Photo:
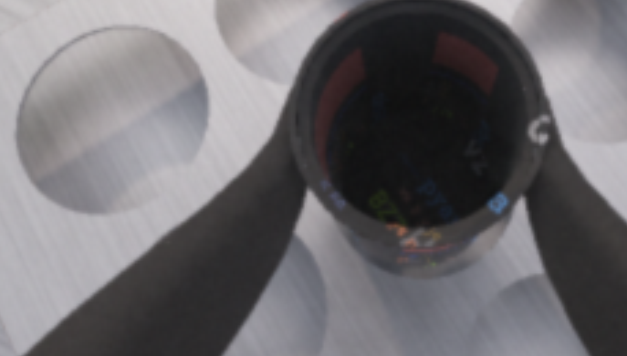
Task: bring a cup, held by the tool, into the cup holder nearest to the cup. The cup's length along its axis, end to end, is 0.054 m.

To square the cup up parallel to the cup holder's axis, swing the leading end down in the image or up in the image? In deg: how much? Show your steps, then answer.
Leading end at (416, 183)
50 mm back along its center line: (418, 116)
If it were straight, that would be at (429, 131)
The difference has a component of 14.6 px up in the image
At about 7.21 px/mm, that's 14.6 / 7.21 = 2.0 mm
Its tail end leans asin(2.0 / 50) = 2° that way, so its leading end points down in the image
So: Up, 2°
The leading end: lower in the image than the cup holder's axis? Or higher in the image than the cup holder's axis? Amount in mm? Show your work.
Leading end at (416, 183), cup holder at (422, 175)
Gap along the axis ≈ 2.3 mm
Pushed straight in, it lands at (415, 185)
Its miss has a component of 9.9 px down in the image
Scale that way ≈ 5.27 px/mm
Offset = 9.9 / 5.27 = 1.9 mm
So: Lower, 1.9 mm
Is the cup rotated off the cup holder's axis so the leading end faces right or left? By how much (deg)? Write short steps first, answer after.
Leading end at (416, 183)
50 mm back along its center line: (418, 116)
If it were straight, that would be at (429, 131)
The difference has a component of 10.7 px left
At about 7.18 px/mm, that's 10.7 / 7.18 = 1.5 mm
Its tail end leans asin(1.5 / 50) = 2° that way, so its leading end points right
So: Right, 2°
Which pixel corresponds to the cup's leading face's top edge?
(416, 106)
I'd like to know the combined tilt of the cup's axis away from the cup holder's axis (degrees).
3°
